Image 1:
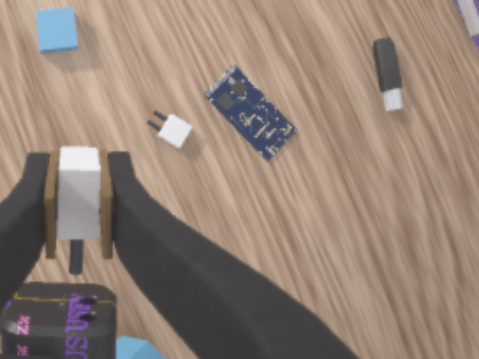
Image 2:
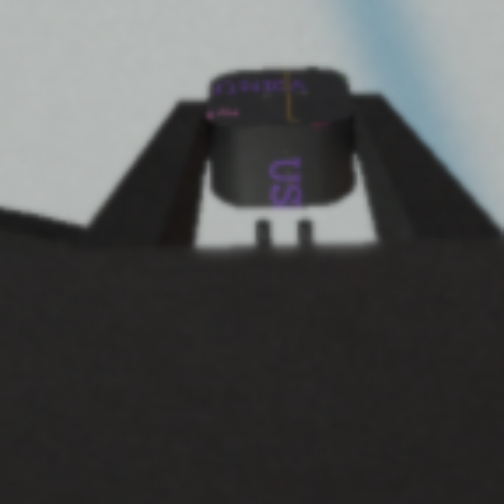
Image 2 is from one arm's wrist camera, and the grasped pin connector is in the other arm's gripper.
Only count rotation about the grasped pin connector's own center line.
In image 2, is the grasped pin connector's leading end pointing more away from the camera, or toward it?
toward
